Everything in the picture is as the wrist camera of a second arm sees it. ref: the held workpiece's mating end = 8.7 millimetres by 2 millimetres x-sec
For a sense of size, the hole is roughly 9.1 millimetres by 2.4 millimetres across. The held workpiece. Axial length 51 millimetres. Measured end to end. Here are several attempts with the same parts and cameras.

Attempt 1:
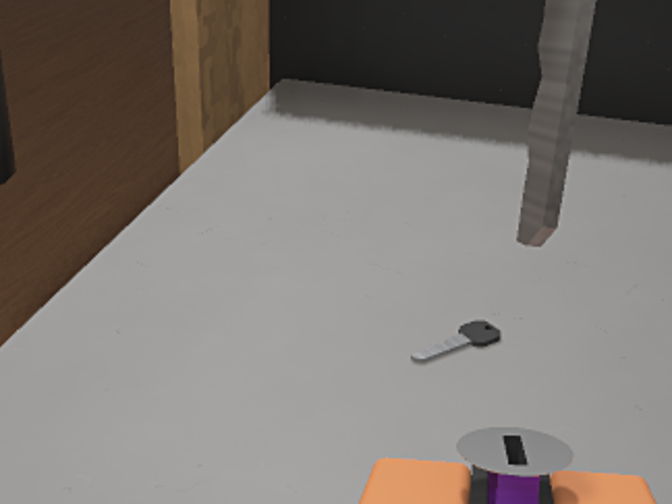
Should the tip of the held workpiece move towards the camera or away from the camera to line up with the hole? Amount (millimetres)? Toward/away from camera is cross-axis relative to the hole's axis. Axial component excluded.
Towards, 2.7 mm

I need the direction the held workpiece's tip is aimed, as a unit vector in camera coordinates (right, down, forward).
[-0.14, 0.97, 0.22]

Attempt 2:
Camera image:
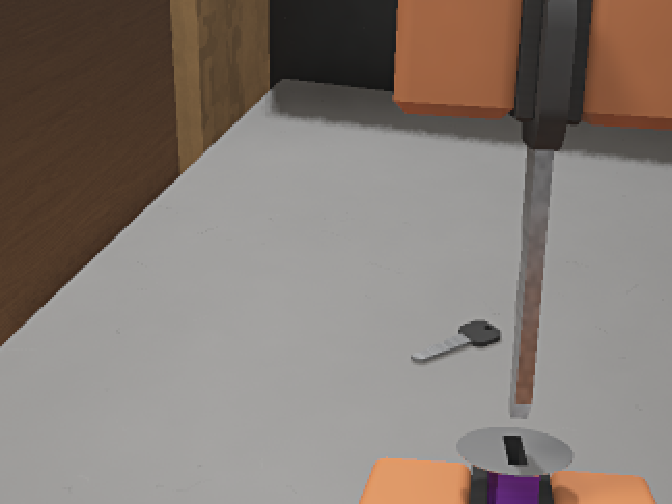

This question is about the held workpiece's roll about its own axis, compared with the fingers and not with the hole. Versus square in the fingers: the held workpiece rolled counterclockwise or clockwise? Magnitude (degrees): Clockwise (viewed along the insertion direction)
0°

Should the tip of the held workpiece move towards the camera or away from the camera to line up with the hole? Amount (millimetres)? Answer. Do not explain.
0.0 mm

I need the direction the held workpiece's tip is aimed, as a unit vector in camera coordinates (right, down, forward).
[-0.06, 0.97, 0.22]

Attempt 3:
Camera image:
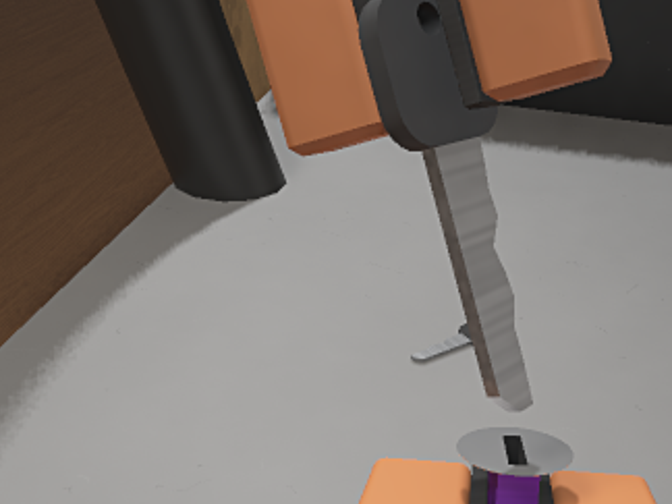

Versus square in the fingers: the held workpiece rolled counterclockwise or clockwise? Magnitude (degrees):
Clockwise, 22°

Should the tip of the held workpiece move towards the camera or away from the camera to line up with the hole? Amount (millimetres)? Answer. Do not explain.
Away, 1.4 mm

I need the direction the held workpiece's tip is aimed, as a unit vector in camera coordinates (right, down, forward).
[0.26, 0.96, 0.11]

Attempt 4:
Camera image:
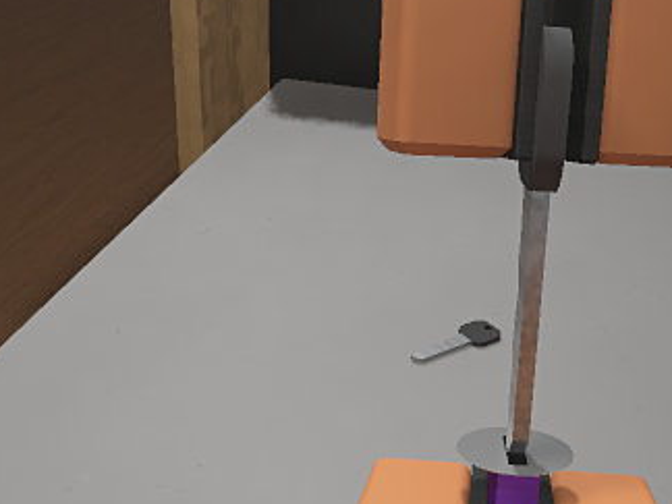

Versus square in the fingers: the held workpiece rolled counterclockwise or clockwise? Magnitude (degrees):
Clockwise, 14°

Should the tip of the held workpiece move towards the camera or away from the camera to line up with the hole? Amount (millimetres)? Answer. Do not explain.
0.0 mm

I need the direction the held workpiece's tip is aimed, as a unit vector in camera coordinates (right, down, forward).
[-0.06, 0.97, 0.23]

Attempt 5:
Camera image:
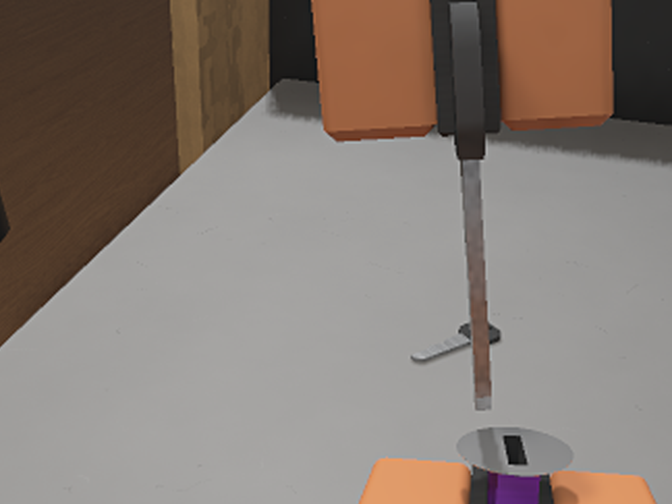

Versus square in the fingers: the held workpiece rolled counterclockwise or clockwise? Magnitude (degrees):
0°

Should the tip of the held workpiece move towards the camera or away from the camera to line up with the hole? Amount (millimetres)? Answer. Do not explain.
Towards, 6.7 mm

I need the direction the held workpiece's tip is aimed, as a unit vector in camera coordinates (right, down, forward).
[0.06, 0.97, 0.25]

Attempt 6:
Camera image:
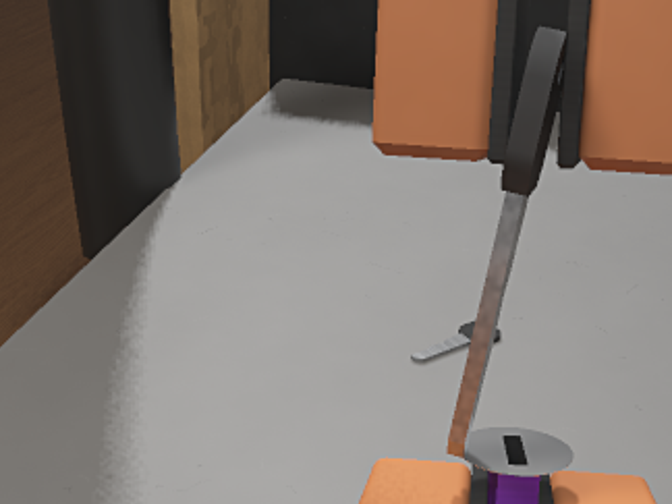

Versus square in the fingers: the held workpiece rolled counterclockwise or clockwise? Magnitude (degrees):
0°

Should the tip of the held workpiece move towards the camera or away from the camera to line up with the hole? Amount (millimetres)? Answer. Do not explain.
Away, 2.8 mm

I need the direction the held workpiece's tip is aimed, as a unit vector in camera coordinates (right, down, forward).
[-0.21, 0.95, 0.22]
